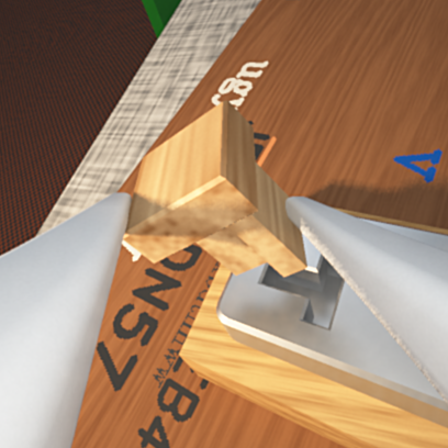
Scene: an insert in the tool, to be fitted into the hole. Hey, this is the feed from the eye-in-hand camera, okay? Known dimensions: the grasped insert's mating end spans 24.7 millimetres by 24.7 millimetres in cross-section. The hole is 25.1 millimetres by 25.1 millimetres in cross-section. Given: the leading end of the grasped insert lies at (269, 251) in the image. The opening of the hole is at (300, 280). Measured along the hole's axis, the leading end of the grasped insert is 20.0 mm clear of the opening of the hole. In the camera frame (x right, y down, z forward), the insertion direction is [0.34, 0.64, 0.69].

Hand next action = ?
Swing the insert's back end 23° to the right and 13° toward the viewer, pivoting on its tip. Turn it 27° clockwise, as seen from its back end. Move the insert 6.8 mm to the right and 1.4 mm toward the viewer. Then slide it straight in.
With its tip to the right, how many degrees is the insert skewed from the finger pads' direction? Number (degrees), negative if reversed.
+44
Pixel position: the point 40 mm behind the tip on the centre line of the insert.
(185, 174)
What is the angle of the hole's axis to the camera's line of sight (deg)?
27°
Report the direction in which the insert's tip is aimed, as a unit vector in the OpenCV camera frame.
[0.68, 0.61, 0.40]
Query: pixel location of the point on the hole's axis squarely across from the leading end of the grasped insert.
(292, 250)
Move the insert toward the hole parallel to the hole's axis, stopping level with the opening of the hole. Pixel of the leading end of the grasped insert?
(279, 281)
